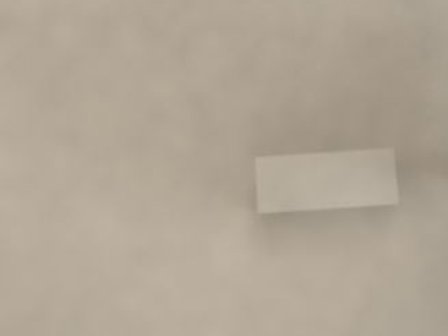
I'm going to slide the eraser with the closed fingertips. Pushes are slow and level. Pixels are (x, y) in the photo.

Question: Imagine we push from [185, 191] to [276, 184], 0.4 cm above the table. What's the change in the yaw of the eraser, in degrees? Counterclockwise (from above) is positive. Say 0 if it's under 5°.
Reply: 0
